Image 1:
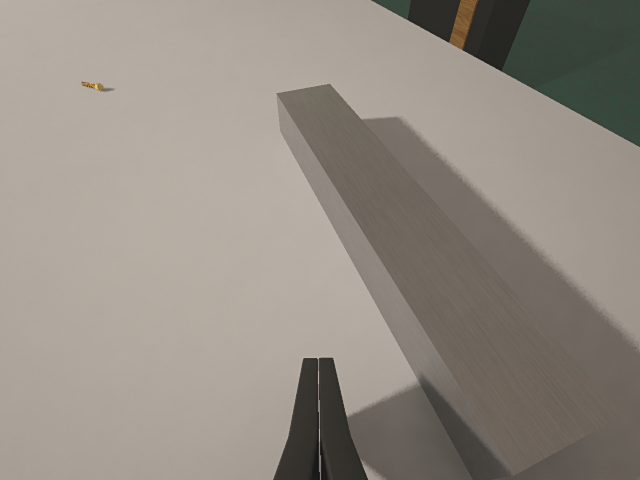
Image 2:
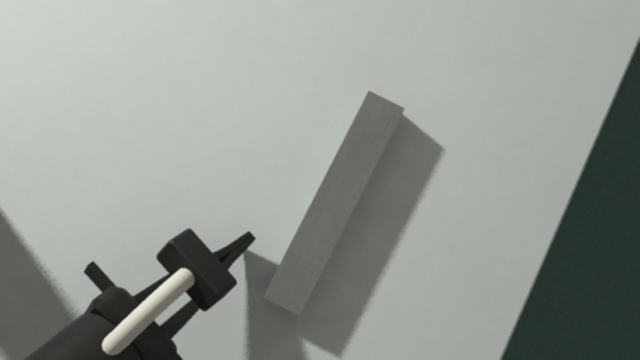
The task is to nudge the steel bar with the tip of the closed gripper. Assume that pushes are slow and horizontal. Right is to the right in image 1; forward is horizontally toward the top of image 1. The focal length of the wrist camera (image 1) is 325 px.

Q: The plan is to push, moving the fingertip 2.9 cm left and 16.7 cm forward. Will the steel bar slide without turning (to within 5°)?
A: Yes.

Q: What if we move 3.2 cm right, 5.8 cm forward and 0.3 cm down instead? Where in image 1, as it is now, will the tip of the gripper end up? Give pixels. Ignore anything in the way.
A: (397, 241)
